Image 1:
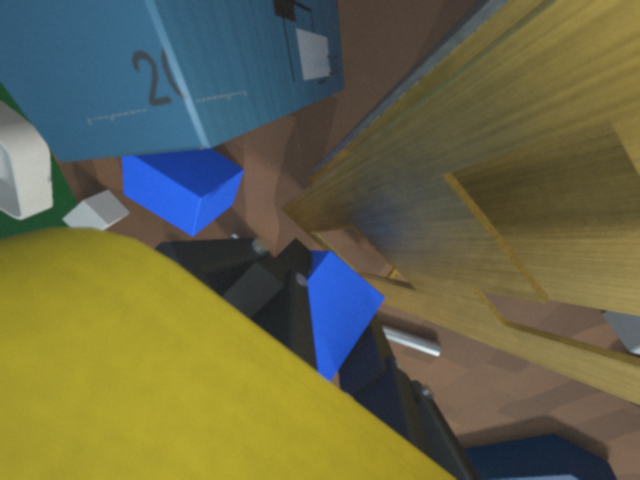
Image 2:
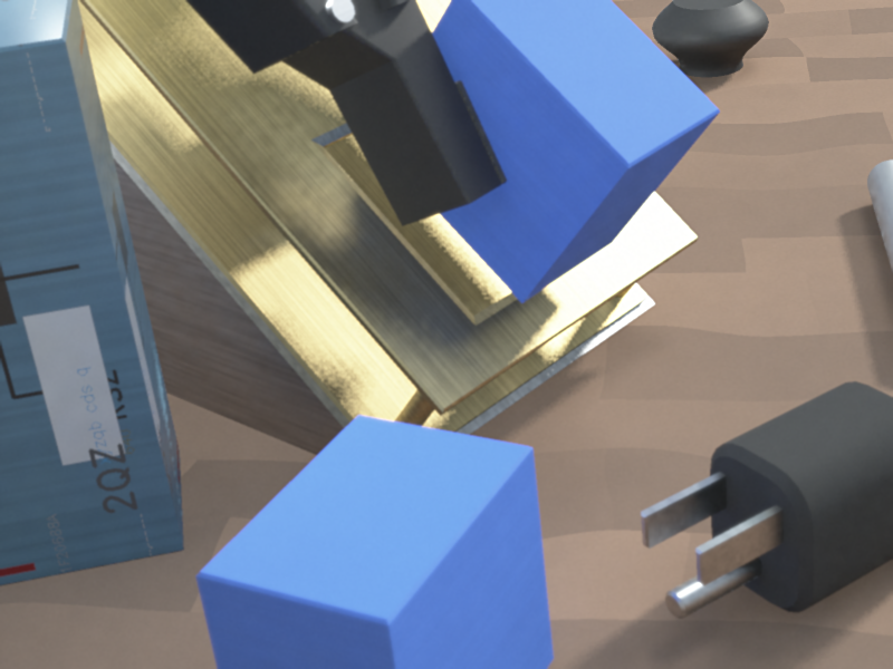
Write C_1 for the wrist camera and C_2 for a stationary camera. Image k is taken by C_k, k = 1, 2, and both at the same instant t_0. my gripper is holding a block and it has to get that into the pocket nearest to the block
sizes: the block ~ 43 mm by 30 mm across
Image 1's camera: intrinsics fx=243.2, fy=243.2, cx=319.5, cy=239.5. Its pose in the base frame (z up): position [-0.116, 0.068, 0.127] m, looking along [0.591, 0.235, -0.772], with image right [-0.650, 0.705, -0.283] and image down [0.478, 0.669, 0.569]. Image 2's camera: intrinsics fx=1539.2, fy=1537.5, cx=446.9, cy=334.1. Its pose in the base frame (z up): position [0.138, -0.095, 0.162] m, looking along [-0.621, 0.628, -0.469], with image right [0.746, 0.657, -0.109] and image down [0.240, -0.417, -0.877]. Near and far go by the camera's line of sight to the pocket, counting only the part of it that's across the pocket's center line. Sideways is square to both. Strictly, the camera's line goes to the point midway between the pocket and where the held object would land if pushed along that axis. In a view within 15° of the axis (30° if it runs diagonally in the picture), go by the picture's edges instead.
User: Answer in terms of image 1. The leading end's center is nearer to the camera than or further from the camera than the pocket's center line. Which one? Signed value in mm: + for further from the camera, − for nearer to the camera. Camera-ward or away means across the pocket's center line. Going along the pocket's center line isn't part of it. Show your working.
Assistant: Image 1: leading end at [337, 269], pocket at [354, 256]
Image 2: leading end at [492, 194], pocket at [453, 197]
Let g be the gap along the axis, d the offset away from image 1's camera, and s the offset to the right in image 1
s ≈ -2.2 mm
In image 1 it looks 9.8 mm out along the axis: 0.96 g + 0.27 d = 9.8
In image 2 it looks 6.0 mm across the axis (right is positive): 1.0 d - 0.03 s = 6.0
Solving: g = 8.5 mm, d = 5.9 mm
Answer: 5.9
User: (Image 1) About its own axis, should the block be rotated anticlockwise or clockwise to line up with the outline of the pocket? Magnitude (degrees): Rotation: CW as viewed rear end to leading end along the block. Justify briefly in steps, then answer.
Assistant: Across its leading end, its midline runs from [314, 250] to [359, 288]
Matched to the pocket, that would run from [315, 250] to [359, 287]
So it's rolled about 1° anticlockwise
Answer: Clockwise, 1°
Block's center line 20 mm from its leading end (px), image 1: [312, 304]
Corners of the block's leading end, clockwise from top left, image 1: [303, 249], [331, 250], [384, 296], [342, 282]
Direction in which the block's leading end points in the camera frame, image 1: [0.60, -0.77, 0.22]
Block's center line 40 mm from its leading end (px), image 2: [590, 53]
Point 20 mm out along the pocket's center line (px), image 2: [494, 133]
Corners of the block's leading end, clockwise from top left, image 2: [372, 142], [466, 95], [608, 243], [520, 301]
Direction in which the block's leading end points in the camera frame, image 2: [-0.41, 0.55, 0.73]
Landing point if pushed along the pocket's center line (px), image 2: [474, 219]
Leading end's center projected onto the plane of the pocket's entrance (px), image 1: [348, 255]
